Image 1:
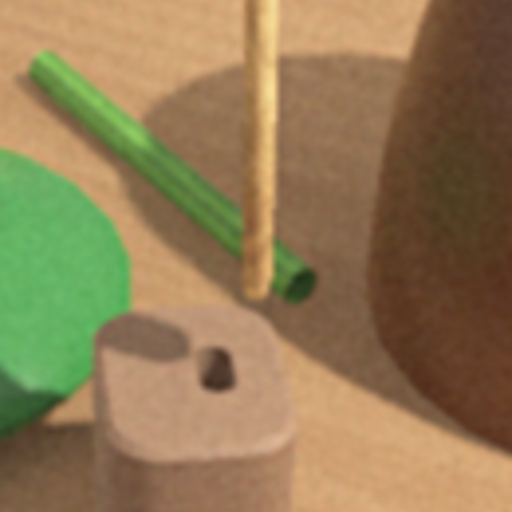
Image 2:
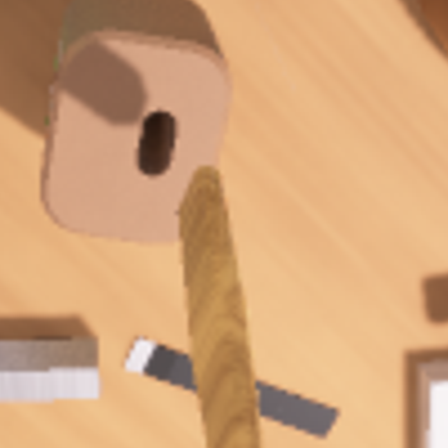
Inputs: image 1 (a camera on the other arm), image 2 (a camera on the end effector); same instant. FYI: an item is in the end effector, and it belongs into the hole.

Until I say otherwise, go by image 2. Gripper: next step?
Twist the item 10° counterclockwise, as seen from its rear end. Shift the item 5.5 mm left and 2.2 mm towards the camera. Then slide it straight in.
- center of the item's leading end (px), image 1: (256, 287)
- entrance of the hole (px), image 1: (215, 369)
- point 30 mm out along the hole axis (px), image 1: (221, 207)
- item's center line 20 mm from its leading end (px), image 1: (258, 174)
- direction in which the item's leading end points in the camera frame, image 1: [-0.01, 0.69, 0.72]
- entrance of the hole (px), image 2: (156, 143)
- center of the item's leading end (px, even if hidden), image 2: (197, 185)
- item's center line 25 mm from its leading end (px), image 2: (208, 257)
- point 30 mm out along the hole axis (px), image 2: (167, 218)
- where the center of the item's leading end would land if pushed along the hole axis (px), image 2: (189, 150)
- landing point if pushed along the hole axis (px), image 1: (252, 367)
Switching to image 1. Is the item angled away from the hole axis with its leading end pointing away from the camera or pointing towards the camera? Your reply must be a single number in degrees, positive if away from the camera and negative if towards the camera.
0
